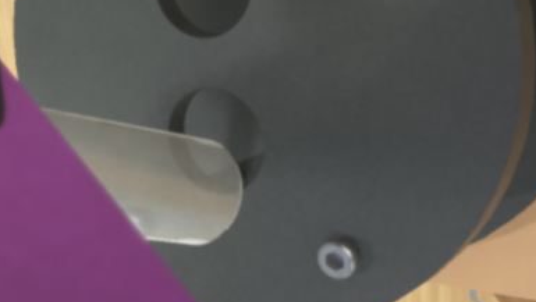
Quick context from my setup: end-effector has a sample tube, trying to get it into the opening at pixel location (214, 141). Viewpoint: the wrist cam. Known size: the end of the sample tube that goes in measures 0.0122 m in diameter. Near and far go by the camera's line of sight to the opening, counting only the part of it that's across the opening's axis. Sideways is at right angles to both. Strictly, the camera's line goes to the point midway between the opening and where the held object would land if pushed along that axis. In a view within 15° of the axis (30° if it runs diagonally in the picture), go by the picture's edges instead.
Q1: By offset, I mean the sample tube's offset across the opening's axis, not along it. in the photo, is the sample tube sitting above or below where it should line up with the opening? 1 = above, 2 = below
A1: 2
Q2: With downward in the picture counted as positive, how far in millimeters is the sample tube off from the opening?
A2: +5.4 mm
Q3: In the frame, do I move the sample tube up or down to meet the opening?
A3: up
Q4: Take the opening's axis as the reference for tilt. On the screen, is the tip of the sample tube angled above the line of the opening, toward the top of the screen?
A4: No
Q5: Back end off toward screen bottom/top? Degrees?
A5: Toward screen top, 23°
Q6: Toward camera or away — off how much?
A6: 10.4 mm toward the camera.
